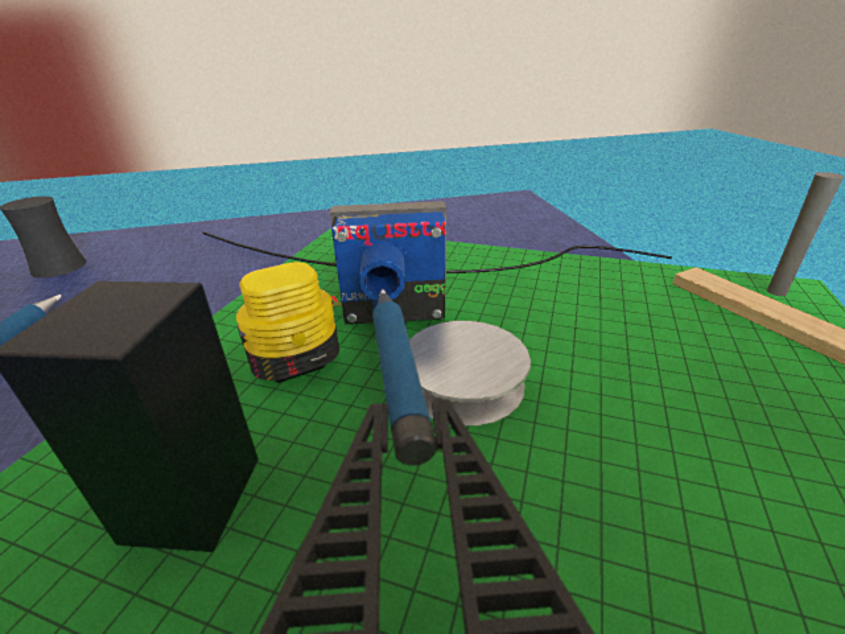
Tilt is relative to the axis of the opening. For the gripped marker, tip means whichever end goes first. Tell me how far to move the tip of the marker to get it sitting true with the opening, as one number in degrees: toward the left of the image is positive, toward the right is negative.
-7°
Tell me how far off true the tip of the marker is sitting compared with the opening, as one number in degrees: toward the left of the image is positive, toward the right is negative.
7°
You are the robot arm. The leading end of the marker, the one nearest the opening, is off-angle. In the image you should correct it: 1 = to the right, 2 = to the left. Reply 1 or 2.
1
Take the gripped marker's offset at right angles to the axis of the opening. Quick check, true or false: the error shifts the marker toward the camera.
False
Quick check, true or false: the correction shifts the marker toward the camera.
True
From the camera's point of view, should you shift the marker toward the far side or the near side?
The near side
